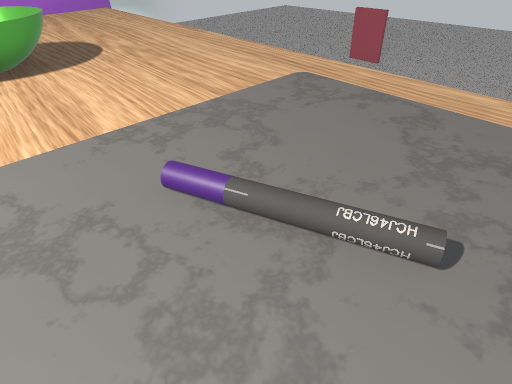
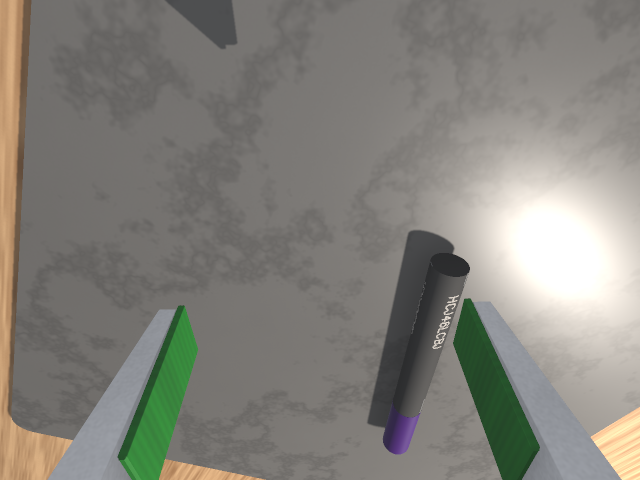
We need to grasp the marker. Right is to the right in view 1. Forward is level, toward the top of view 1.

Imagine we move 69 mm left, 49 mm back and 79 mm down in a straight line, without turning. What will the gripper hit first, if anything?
The table
